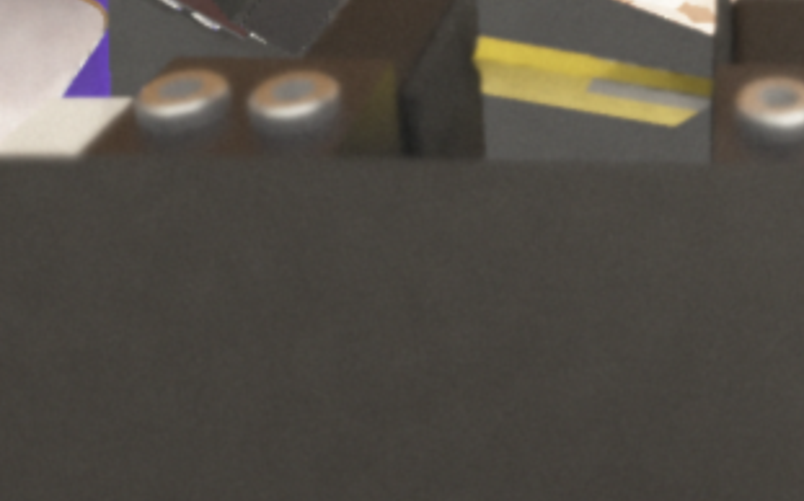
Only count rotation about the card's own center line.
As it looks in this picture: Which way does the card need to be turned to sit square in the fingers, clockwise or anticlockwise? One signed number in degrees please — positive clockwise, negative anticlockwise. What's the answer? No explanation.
-8
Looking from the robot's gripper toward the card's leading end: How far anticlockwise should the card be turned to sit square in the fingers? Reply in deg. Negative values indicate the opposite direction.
8
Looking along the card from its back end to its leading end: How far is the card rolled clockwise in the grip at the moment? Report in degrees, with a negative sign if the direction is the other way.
8
